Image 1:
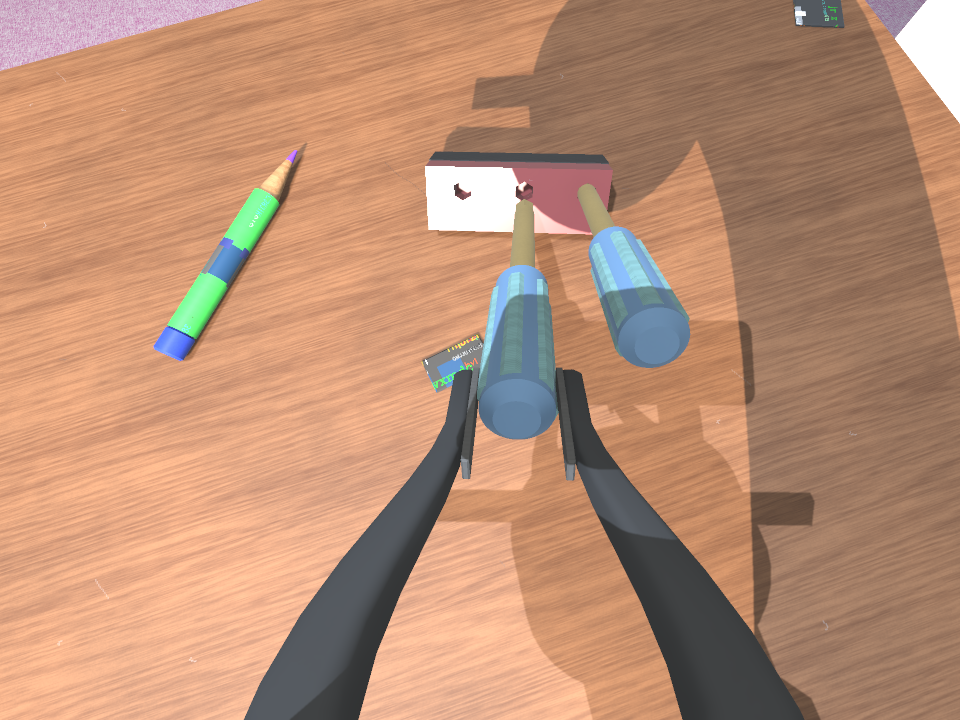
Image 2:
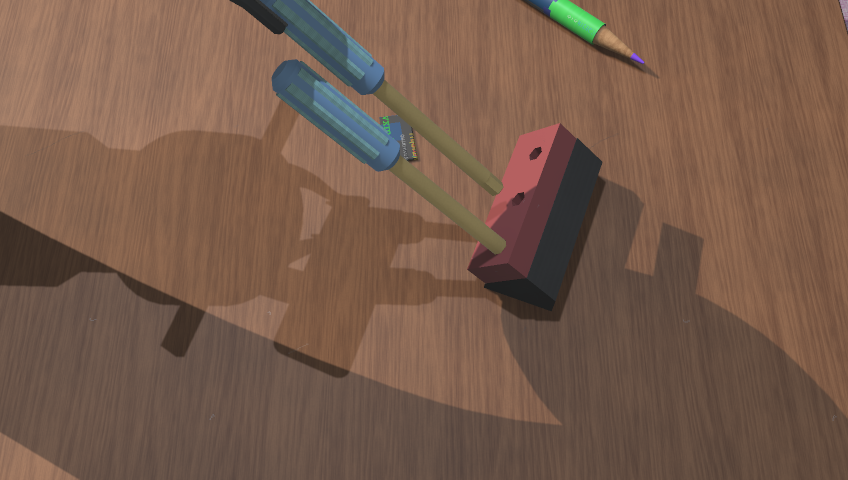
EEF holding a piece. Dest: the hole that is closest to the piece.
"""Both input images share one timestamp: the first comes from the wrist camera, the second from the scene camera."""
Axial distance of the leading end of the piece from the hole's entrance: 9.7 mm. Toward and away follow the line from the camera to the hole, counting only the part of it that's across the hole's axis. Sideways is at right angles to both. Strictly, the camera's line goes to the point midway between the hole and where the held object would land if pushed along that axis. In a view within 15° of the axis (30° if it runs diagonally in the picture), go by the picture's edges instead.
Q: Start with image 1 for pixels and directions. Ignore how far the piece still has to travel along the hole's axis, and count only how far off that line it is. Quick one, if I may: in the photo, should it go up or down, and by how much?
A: Up, 4 mm

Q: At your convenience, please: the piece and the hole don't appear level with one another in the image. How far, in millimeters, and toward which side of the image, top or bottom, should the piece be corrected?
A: Toward the top, 4 mm

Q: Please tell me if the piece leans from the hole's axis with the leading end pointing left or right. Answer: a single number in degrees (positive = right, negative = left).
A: +1

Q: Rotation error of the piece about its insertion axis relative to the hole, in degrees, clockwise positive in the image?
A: -6

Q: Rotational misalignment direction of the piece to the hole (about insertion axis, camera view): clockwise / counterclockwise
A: counterclockwise

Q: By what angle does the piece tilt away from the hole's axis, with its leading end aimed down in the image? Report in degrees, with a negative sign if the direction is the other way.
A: -1

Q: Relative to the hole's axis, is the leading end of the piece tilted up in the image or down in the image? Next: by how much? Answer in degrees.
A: 1 degree up
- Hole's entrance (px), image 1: (524, 191)
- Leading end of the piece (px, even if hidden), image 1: (524, 208)
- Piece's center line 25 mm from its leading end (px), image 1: (524, 226)
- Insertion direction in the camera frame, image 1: [0.07, -0.53, 0.84]
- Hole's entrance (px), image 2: (518, 199)
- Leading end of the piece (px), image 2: (498, 189)
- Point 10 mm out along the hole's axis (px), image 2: (504, 187)
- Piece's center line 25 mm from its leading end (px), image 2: (462, 158)
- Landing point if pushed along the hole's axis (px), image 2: (511, 201)
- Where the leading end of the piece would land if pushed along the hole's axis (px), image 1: (524, 202)
